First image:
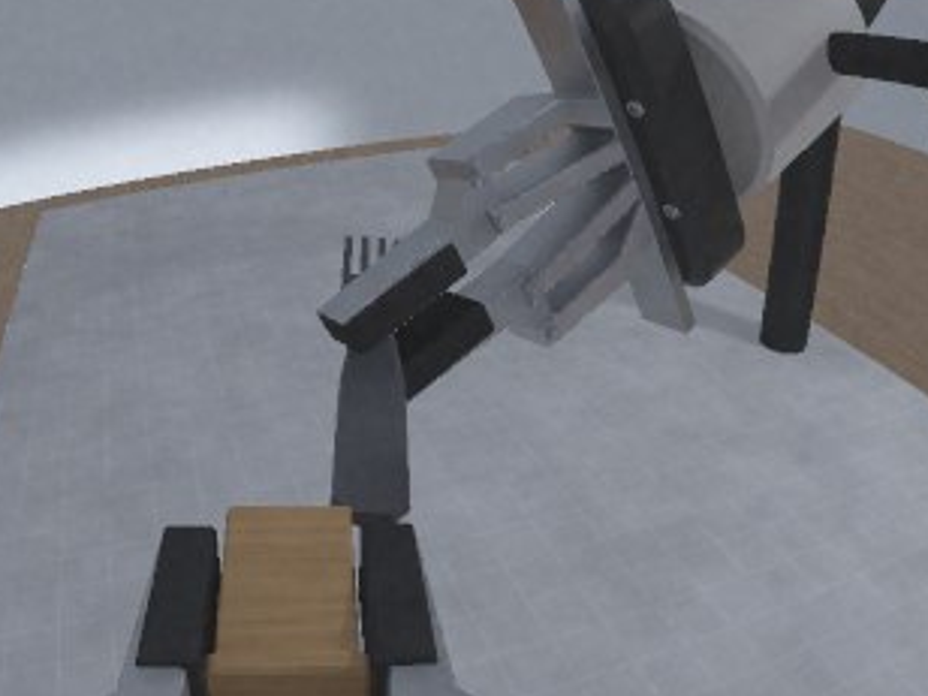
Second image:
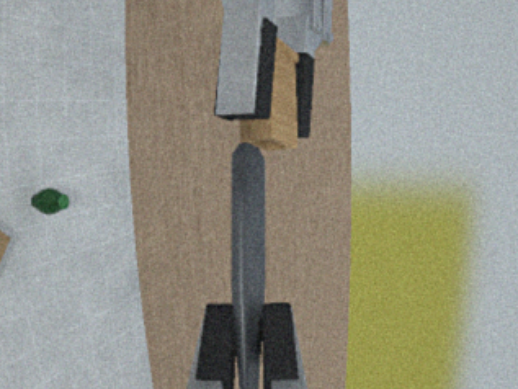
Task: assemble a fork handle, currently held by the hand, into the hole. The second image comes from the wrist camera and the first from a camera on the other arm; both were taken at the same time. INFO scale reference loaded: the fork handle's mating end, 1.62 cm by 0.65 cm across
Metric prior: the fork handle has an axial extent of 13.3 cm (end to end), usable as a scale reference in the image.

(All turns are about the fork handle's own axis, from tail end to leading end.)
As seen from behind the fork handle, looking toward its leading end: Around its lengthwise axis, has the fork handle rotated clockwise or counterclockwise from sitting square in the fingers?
counterclockwise
